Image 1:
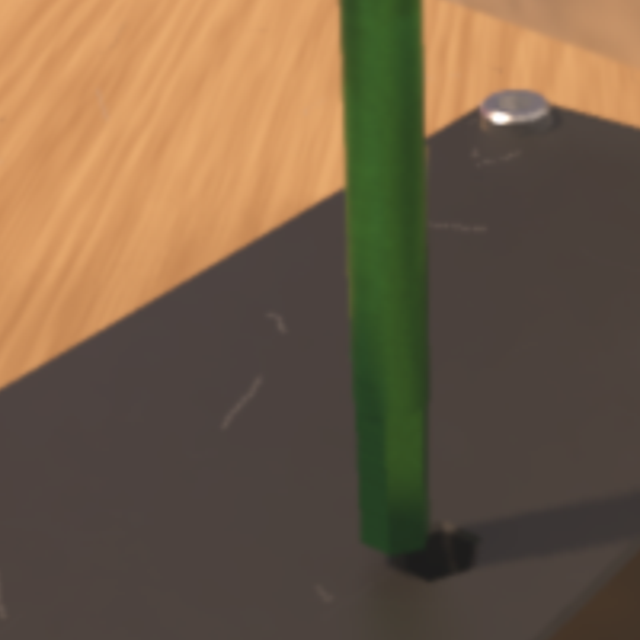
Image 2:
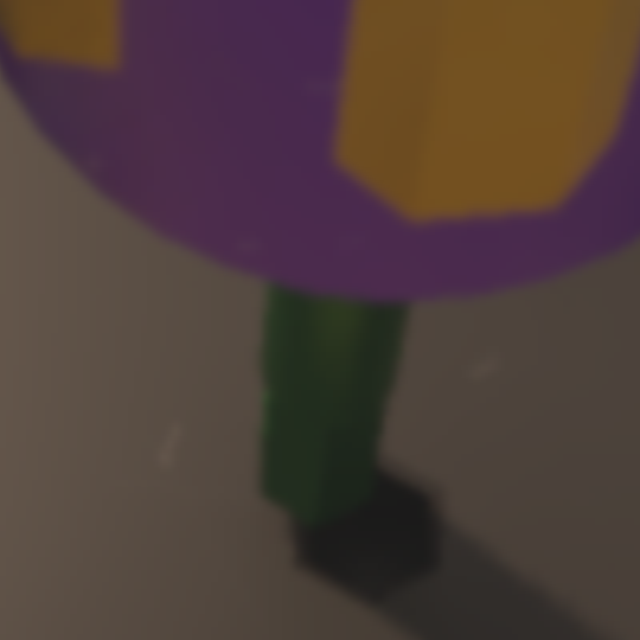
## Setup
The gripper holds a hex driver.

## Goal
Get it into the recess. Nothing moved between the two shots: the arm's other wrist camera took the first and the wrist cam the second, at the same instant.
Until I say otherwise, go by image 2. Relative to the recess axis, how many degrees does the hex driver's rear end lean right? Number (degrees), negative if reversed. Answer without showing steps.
+4
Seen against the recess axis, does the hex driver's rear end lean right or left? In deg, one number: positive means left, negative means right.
-4
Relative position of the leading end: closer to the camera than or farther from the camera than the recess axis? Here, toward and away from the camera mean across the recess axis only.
Farther
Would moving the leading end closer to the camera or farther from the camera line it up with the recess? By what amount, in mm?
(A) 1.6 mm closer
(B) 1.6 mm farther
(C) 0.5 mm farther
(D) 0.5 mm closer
A
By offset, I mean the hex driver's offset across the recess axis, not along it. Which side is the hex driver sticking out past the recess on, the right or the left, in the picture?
left
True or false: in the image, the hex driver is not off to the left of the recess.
False
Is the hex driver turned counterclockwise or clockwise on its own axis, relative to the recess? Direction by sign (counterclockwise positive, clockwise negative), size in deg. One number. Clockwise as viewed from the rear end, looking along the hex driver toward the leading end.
0
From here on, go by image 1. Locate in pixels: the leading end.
(395, 538)
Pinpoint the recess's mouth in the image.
(436, 550)
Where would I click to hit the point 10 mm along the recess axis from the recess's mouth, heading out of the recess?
(427, 418)
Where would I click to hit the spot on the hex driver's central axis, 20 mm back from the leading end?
(387, 240)
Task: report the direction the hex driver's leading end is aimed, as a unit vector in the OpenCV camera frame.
[0.02, 0.95, 0.30]
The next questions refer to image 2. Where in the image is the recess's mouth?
(368, 526)
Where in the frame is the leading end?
(314, 469)
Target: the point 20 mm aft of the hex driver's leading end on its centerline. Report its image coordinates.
(346, 237)
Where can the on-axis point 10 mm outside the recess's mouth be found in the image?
(365, 427)
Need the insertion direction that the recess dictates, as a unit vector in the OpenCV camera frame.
[0.02, 0.54, 0.84]
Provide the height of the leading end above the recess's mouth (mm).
1.6
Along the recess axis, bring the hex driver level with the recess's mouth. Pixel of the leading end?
(315, 484)
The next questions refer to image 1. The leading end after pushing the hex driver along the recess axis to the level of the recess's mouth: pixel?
(397, 557)
